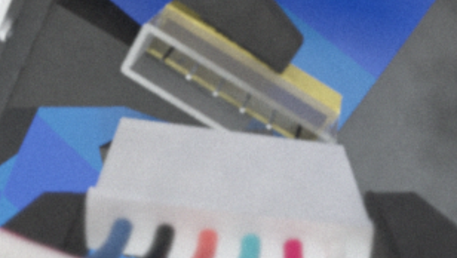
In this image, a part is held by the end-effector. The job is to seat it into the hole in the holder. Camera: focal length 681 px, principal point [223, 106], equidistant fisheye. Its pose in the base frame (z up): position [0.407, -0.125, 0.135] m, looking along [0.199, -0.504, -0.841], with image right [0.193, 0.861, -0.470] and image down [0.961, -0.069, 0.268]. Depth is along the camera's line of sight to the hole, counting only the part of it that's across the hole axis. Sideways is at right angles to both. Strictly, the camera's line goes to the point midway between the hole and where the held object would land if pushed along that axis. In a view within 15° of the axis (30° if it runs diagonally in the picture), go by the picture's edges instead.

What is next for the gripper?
Tilt the part's rear end 10° left and 6° away from the camera, pivoting on its leading end. Twist it 22° clockwise, as seen from its rear end. Shift the part 4.2 mm left and 3.0 mm towards the camera. Then push it straight in.
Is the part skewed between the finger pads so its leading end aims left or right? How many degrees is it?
0°
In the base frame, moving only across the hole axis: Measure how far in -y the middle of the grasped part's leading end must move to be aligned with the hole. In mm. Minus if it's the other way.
1.4
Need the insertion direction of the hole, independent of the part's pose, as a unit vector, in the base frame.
[-0.15, -0.25, -0.96]
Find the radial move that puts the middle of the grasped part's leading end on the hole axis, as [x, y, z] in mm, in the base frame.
[-4.9, -1.4, 1.1]
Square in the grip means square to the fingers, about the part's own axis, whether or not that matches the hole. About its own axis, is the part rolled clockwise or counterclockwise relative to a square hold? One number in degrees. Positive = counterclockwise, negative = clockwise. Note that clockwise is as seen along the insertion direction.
-8
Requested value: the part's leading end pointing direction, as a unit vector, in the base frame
[-0.17, -0.43, -0.88]
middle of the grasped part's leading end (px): [229, 153]
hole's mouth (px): [227, 105]
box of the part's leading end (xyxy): [118, 116, 342, 186]
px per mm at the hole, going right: 5.3
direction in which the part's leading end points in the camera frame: [0.01, -0.37, 0.93]
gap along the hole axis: 10.9 mm
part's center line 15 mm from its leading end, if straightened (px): [210, 195]
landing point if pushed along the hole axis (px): [241, 127]
